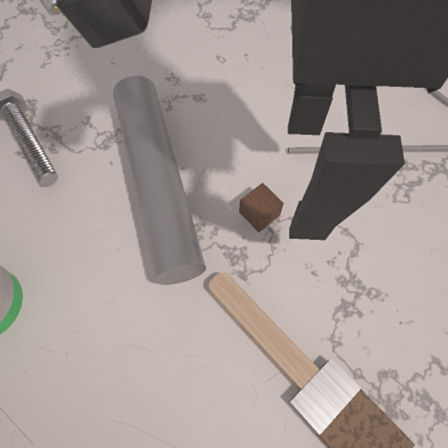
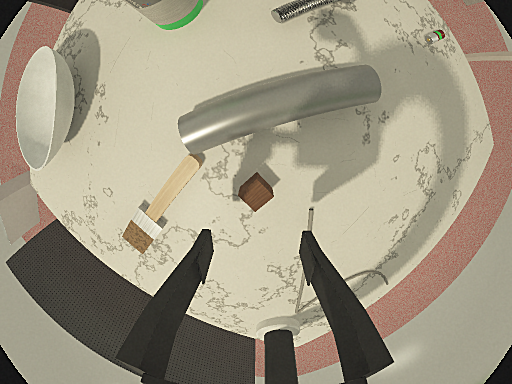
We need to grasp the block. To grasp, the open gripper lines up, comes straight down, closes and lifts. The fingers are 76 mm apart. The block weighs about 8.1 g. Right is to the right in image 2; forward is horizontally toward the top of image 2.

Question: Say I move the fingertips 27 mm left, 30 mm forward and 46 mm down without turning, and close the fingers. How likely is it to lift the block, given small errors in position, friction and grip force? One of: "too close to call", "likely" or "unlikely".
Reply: unlikely

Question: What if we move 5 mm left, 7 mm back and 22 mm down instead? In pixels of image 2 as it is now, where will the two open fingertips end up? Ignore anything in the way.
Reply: (213, 232) and (290, 234)

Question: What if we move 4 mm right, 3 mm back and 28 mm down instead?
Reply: (222, 226) and (298, 227)

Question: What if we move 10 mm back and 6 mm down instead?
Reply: (215, 245) and (297, 246)

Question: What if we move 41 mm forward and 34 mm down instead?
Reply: (216, 182) and (297, 183)

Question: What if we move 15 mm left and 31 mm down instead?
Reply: (204, 221) and (280, 223)

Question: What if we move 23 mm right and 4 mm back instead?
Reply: (239, 245) and (324, 244)

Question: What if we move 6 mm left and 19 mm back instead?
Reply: (209, 256) and (291, 257)
